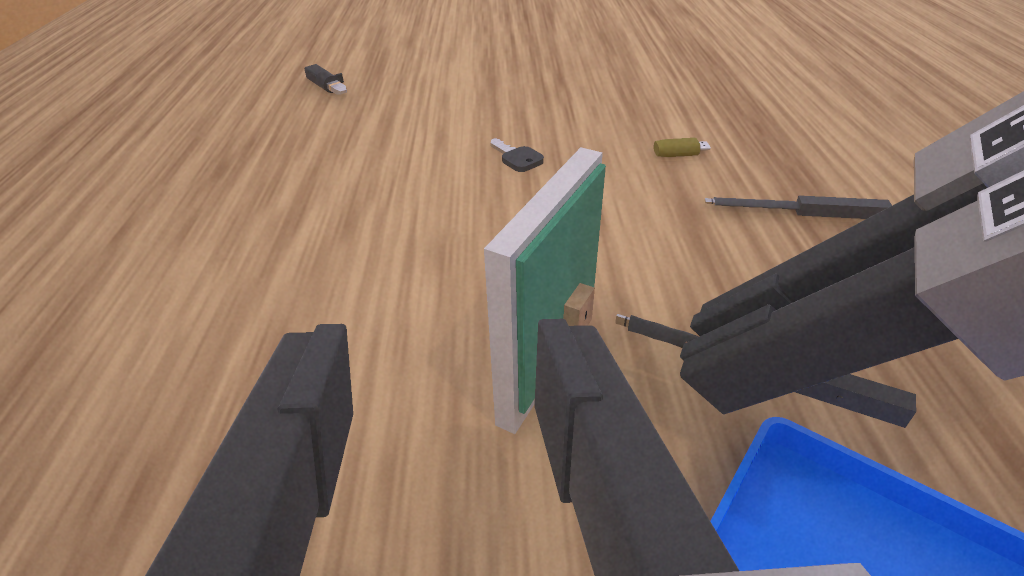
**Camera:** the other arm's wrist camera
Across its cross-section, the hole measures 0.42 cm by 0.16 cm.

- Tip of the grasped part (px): (616, 318)
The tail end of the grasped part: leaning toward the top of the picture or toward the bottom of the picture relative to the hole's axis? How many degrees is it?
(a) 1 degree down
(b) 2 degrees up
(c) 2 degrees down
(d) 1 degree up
b
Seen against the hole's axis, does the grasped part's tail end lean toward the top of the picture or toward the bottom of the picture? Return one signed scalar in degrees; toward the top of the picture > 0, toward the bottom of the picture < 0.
2
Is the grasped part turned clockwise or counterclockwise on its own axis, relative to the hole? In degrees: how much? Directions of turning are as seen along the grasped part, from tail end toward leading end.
Can't tell exactly from this view: somewhere between 21 degrees clockwise and 23 degrees counterclockwise. A closer look or another angle would help.
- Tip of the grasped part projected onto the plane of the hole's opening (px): (586, 308)
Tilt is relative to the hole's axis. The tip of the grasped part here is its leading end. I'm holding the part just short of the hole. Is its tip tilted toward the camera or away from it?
Toward the camera.
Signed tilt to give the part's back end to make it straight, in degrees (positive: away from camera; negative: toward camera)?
-2°
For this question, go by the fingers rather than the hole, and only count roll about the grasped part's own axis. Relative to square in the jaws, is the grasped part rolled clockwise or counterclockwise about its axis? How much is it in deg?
Can't tell exactly from this view: somewhere between 17 degrees clockwise and 28 degrees counterclockwise. A closer look or another angle would help.
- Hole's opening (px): (585, 315)
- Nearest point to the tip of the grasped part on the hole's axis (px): (615, 325)
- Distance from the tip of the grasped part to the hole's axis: 3 mm
